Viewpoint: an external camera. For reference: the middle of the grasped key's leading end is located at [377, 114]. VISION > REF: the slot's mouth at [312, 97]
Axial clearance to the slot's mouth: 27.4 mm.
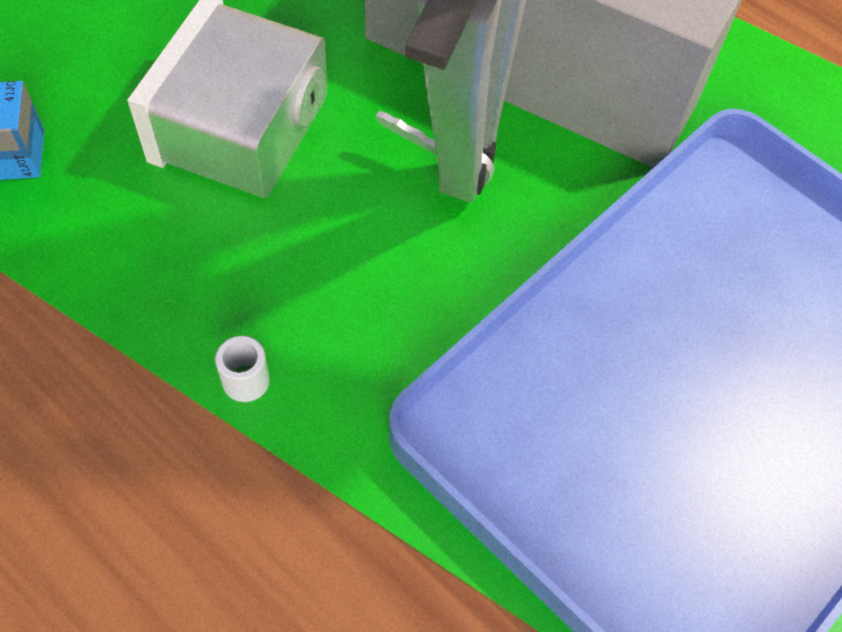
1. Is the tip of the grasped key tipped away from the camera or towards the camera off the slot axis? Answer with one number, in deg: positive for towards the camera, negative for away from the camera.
3
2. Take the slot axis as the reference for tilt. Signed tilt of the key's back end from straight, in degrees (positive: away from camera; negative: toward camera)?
+3°
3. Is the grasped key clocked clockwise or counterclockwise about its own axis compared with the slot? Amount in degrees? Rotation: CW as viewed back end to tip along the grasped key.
Hard to tell from this view: somewhere between 0 deg and 31 deg counterclockwise. I'd look again from closer, or from another side.
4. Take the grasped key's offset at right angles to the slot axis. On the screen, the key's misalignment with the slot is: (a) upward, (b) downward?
(a) upward
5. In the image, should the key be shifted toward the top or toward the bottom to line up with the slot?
Toward the bottom
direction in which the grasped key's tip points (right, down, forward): [-0.87, -0.49, 0.06]
